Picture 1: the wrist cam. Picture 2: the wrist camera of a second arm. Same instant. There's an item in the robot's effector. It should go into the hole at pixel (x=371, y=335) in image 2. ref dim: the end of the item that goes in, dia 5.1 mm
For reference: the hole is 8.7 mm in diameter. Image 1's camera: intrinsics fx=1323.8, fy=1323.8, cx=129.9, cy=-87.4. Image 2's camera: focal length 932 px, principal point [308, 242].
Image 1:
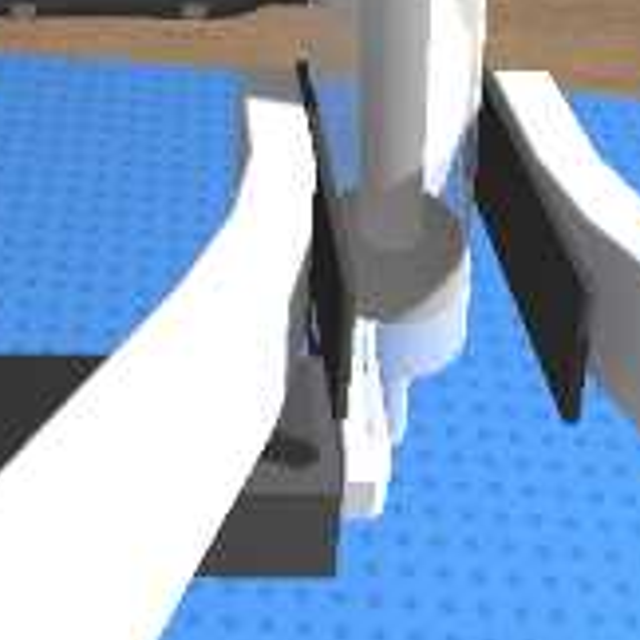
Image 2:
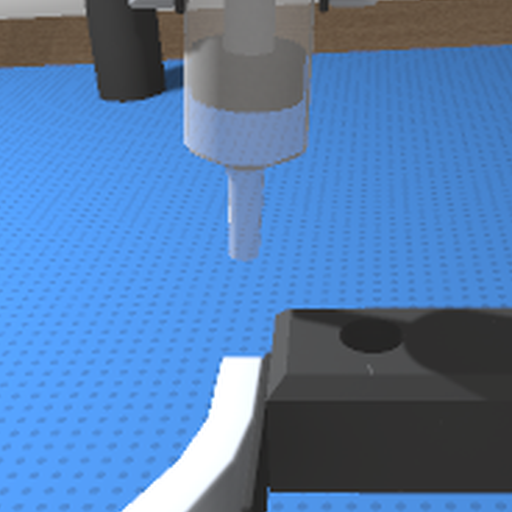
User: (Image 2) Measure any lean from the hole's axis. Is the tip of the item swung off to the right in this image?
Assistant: No.
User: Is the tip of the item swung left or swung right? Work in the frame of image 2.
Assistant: It's swung left.
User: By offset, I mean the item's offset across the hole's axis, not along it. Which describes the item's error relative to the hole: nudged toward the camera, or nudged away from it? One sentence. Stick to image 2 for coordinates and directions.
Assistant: It's nudged away from the camera.
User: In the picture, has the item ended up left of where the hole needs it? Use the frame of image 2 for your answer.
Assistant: Yes
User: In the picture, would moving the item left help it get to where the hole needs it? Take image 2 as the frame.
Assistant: No
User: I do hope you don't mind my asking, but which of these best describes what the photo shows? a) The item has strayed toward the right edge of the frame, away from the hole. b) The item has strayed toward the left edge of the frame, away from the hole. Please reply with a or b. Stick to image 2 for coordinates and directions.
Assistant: b
